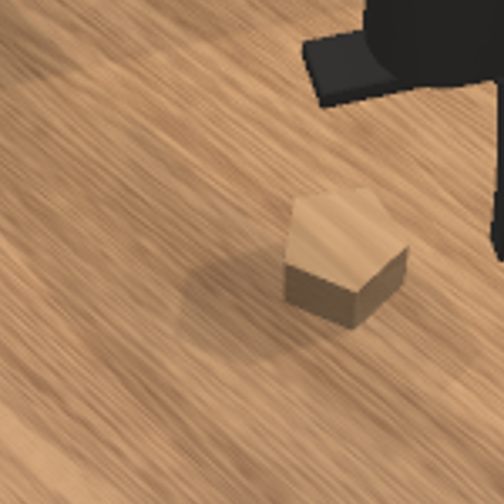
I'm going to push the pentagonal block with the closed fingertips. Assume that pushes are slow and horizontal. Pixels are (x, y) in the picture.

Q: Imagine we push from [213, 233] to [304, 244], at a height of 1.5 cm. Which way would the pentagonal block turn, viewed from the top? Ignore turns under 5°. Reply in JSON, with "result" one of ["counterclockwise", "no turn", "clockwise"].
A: {"result": "no turn"}
